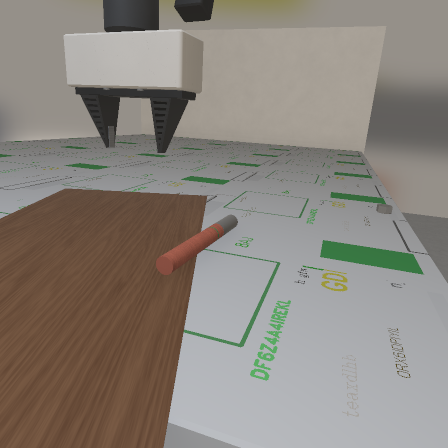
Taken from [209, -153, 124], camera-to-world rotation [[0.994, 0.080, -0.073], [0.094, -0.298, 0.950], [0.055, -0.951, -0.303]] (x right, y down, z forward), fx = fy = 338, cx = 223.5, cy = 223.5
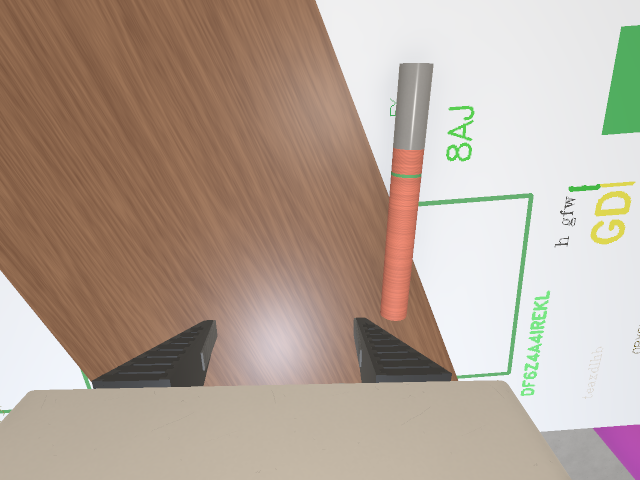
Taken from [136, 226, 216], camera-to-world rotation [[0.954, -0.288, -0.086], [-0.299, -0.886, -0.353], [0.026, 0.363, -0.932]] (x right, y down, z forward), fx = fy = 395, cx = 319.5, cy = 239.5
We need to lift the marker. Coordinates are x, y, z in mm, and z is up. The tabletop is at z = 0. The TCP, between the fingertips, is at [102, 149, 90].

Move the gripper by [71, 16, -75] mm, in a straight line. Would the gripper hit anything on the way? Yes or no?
No

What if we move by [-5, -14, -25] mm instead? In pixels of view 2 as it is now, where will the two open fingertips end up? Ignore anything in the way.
[230, 326] and [345, 324]

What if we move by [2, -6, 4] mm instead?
[226, 345] and [364, 342]

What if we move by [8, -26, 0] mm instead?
[260, 377] and [389, 374]

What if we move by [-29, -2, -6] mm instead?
[153, 343] and [283, 340]

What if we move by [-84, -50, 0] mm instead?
[80, 472] and [198, 469]

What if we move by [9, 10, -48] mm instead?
[247, 249] and [354, 247]

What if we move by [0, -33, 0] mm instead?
[248, 394] and [375, 391]

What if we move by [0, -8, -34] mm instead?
[239, 298] and [350, 296]
